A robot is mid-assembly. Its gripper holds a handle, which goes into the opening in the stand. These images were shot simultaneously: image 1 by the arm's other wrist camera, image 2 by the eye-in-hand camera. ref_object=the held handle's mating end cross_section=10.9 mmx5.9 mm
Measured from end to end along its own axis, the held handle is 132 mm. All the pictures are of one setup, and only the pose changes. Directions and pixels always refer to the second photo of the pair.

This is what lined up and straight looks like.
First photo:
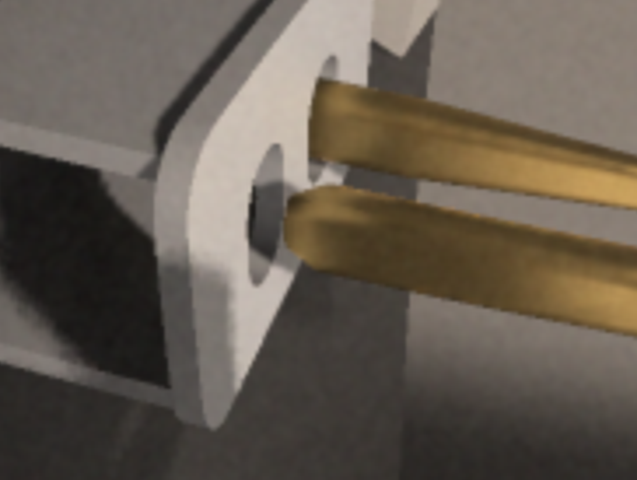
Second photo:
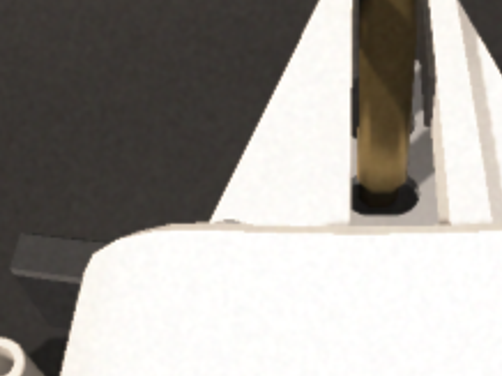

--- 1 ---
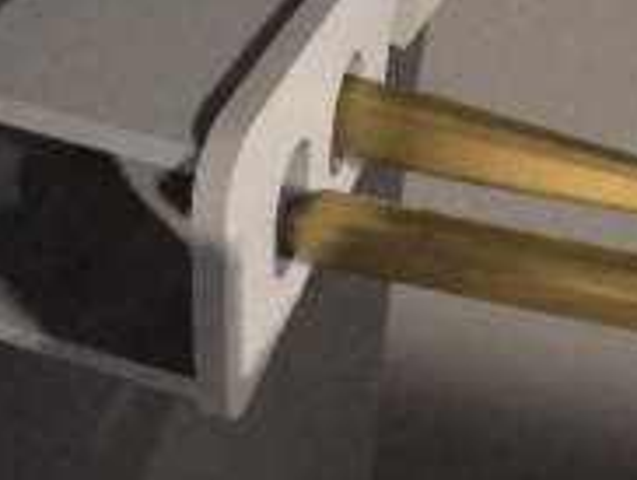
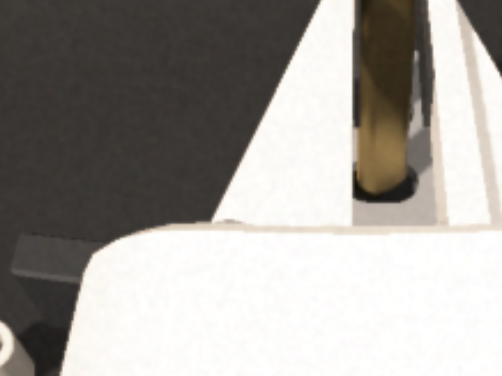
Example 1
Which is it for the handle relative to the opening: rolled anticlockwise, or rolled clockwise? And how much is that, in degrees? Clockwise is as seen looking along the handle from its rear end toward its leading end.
anticlockwise, 20 degrees

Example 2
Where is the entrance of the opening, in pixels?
(380, 180)

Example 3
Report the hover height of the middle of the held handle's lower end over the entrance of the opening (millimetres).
0.3 mm

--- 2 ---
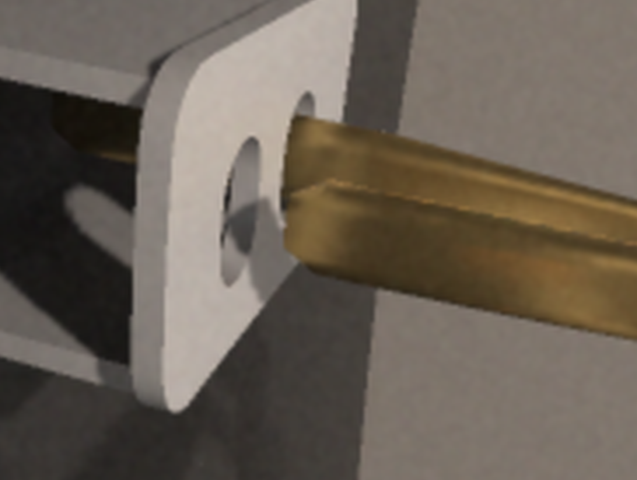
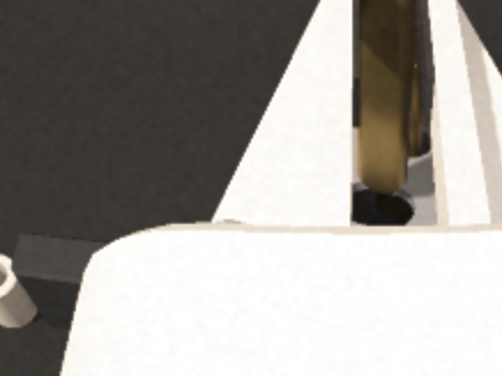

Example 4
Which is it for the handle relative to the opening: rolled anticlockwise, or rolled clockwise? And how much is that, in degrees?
0 degrees

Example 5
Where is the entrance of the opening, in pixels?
(377, 204)

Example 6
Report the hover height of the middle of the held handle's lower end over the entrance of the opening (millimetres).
5.3 mm
